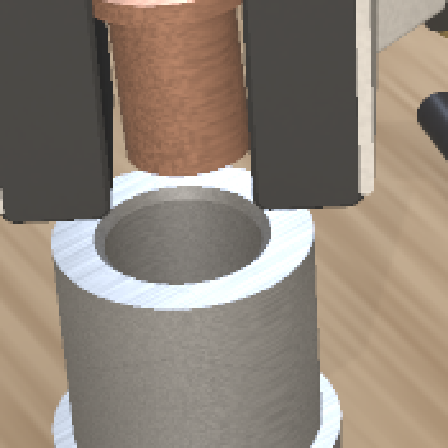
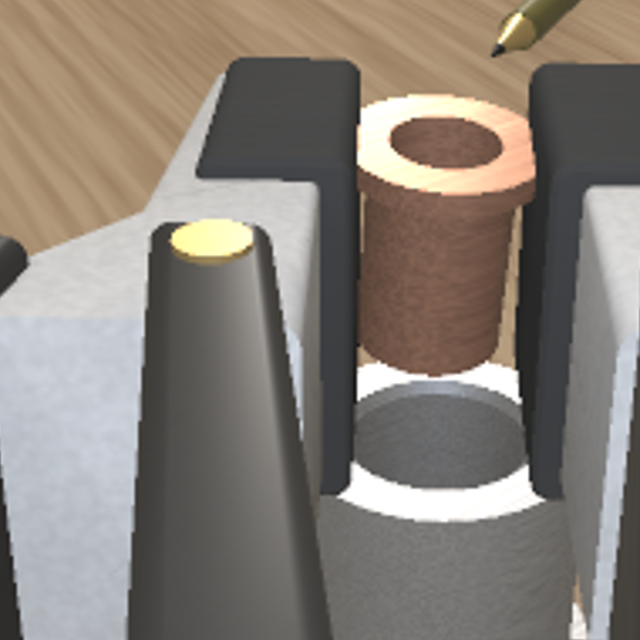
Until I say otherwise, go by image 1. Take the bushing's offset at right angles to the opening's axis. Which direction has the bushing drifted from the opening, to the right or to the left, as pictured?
It has drifted to the right.

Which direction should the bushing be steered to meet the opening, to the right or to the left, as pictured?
It should be steered to the left.

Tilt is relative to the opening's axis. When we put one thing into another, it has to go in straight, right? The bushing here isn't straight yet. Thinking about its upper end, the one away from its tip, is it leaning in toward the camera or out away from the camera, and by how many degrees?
Out away from the camera, 5 degrees.

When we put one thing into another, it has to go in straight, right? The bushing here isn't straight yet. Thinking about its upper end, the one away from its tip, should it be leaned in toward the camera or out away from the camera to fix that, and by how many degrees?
In toward the camera, 5 degrees.

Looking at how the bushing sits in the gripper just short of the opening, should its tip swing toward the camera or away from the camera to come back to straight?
Its tip should swing 5° away from the camera.

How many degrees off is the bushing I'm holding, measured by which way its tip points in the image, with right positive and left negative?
3°
